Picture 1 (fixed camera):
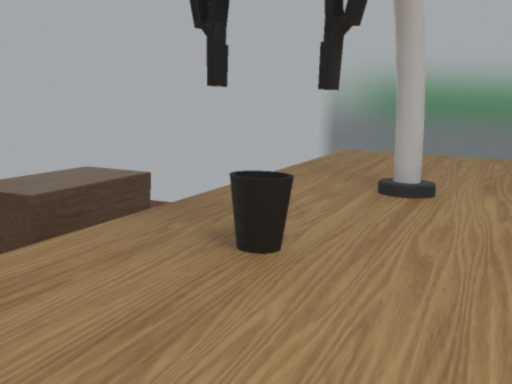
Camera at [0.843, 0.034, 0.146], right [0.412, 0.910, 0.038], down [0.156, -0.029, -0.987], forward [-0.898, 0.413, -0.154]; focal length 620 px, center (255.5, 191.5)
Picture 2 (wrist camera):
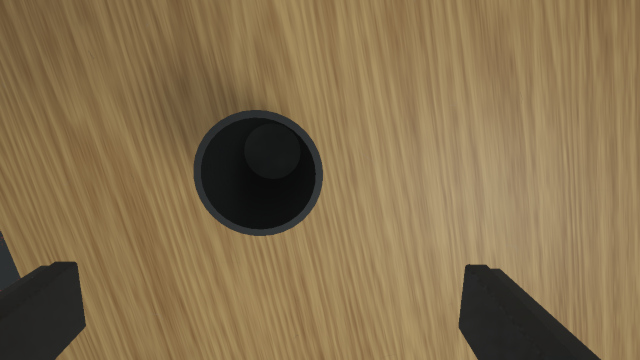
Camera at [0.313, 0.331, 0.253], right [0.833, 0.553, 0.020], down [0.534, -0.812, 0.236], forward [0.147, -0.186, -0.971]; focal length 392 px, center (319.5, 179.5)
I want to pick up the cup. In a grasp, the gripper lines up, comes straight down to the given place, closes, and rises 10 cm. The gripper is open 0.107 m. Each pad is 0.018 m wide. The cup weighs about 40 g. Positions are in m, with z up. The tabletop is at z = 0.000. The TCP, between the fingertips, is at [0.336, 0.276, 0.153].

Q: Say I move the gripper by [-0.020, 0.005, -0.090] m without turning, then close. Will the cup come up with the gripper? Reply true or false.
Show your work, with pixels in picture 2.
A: Open fingertips: [152, 172] and [368, 174]
Their height above the table: 0.062 m
Way in: clear.
The fingers overlap it by 0.009 m from their tips.
Width at the pads: 0.061 m
Once gripped, the pads press on it head-on.
Weight: about 40 g
Center of mass: [267, 160], 0.003 m horizontally from the middle of where it's gripped
The pads can hold that.
Answer: true
